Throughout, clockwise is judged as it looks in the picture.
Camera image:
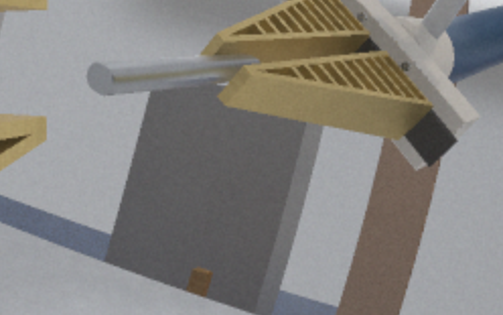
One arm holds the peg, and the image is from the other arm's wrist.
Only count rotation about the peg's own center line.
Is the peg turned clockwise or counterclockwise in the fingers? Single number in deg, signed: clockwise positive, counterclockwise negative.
-25

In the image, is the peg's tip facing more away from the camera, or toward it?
toward
